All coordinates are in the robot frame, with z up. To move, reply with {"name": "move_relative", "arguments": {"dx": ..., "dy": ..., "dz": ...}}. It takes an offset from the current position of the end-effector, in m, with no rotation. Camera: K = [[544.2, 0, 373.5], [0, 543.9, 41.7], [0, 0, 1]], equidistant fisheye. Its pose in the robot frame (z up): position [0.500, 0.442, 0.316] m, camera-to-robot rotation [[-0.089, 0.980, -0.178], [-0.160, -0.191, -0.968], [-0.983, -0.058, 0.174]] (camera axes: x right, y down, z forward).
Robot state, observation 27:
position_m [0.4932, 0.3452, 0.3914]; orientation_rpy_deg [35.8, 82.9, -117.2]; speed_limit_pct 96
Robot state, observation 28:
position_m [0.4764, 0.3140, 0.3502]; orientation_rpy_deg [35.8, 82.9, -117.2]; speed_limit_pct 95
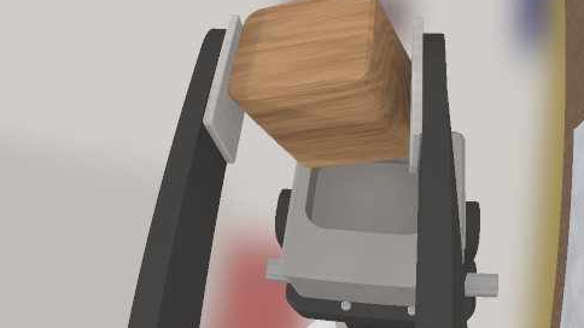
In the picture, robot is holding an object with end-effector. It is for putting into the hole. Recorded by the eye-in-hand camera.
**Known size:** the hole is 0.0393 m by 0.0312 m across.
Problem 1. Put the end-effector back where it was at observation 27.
{"name": "move_relative", "arguments": {"dx": 0.0168, "dy": 0.0312, "dz": 0.0412}}

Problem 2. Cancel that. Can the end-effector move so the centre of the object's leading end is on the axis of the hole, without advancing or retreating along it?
{"name": "move_relative", "arguments": {"dx": 0.0046, "dy": 0.0021, "dz": -0.0027}}

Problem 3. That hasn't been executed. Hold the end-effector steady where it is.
{"name": "move_relative", "arguments": {"dx": 0.0000, "dy": 0.0000, "dz": 0.0000}}
